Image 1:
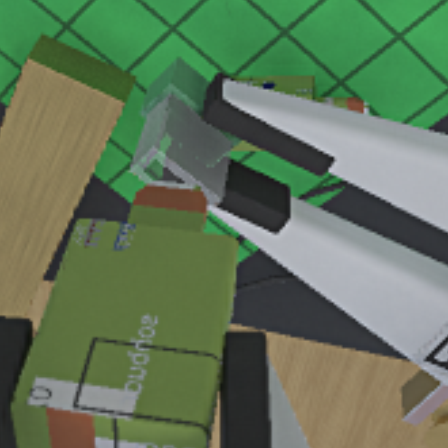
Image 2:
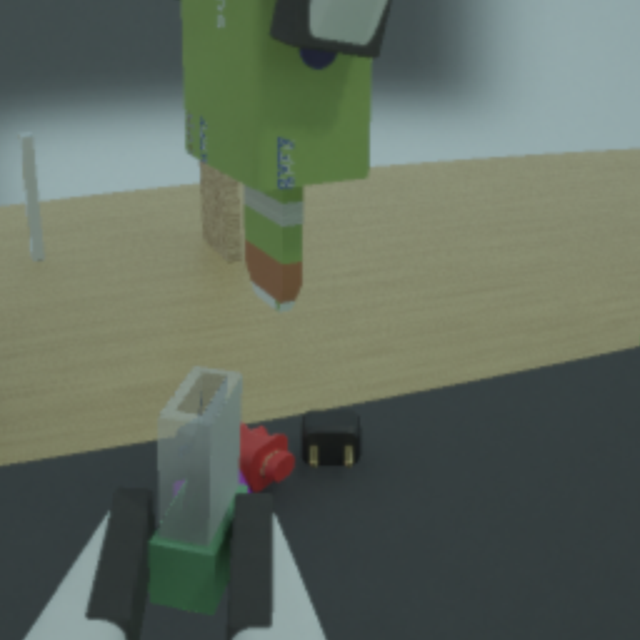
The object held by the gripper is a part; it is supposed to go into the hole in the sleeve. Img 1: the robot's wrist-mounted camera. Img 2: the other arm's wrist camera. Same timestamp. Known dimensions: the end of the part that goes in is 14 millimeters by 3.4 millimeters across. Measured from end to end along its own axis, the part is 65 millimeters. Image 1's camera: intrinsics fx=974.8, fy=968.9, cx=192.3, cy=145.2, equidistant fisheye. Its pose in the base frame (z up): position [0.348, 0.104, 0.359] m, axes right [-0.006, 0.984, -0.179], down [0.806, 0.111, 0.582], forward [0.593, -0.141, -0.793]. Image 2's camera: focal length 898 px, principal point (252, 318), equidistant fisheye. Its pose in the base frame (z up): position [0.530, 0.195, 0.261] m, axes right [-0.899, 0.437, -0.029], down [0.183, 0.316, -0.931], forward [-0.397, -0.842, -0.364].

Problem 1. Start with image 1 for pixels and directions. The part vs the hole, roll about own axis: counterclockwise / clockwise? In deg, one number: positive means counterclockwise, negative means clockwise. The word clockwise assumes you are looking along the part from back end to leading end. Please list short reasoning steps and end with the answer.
Across its leading end, its midline runs from (153, 184) to (198, 189)
Matched to the hole, that would run from (158, 174) to (193, 199)
So it's rolled about 38° counterclockwise
=> +38

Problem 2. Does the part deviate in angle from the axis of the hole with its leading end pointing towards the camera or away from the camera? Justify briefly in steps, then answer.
If it were straight, the part would be seen about 37° from end-on
It's seen about 40° from end-on
Its back end leans 40 - 37 = 3° away from the camera, so its leading end points towards the camera
=> towards

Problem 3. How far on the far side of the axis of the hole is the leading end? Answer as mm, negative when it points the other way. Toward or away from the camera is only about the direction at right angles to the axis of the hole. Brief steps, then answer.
Image 1: leading end at (175, 187), hole at (175, 186)
Image 2: leading end at (272, 301), hole at (202, 392)
Let g be the gap along the axis, d the offset away from image 1's camera, and s the offset to the right in image 1
s ≈ 0.1 mm
In image 1 it looks 0.2 mm out along the axis: 0.59 g + 0.8 d = 0.2
In image 2 it looks 14.8 mm out along the axis: 0.89 g - 0.1 d - 0.45 s = 14.8
Solving: g = 15.4 mm, d = -11.1 mm
=> -11.1

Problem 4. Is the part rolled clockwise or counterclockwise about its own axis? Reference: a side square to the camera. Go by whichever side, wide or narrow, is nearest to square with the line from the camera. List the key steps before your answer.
Across its leading end, its midline runs from (153, 184) to (198, 189)
Square to the camera, that would run from (153, 181) to (197, 192)
So it's rolled about 10° counterclockwise
=> counterclockwise

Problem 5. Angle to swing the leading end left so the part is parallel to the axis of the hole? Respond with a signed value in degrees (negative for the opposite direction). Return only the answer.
0
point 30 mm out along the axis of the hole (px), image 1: (153, 275)
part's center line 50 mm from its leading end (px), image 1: (127, 378)
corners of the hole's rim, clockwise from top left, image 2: (202, 371), (227, 375), (202, 415), (174, 410)
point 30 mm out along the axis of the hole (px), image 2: (206, 217)
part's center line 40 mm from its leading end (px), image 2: (271, 52)
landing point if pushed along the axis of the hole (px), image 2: (268, 387)
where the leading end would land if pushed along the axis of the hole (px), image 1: (186, 144)
